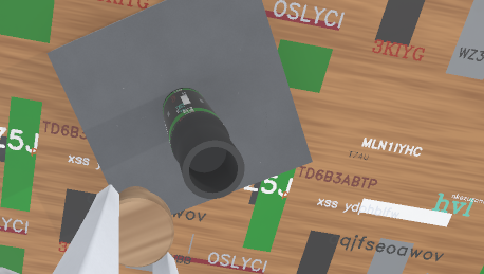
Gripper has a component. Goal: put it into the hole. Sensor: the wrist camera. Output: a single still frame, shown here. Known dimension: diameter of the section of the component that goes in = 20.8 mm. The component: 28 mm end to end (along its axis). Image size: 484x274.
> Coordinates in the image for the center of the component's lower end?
(135, 204)
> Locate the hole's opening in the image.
(213, 170)
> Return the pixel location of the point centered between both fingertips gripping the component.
(136, 225)
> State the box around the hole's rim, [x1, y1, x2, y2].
[189, 147, 237, 192]
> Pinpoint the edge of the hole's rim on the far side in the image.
(217, 192)
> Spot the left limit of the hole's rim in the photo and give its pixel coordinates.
(189, 175)
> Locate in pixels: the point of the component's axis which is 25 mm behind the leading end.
(135, 231)
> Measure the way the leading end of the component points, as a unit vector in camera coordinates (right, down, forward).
[0.01, -0.31, 0.95]
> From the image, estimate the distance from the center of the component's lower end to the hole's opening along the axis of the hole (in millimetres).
11.2 mm
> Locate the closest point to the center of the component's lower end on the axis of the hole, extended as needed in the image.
(217, 179)
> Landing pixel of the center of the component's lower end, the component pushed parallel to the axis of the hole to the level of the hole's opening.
(135, 194)
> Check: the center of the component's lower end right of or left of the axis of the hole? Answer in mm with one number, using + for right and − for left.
-36.4
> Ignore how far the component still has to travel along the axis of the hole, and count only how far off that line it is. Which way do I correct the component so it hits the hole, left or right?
right
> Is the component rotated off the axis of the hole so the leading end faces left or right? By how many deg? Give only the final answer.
0°
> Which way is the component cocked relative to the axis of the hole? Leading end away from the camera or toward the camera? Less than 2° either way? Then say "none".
none
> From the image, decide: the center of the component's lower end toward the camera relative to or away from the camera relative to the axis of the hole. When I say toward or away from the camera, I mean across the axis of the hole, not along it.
away
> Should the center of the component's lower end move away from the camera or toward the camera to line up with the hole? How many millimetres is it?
toward, 3.7 mm
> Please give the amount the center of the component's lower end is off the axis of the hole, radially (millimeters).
36.6 mm
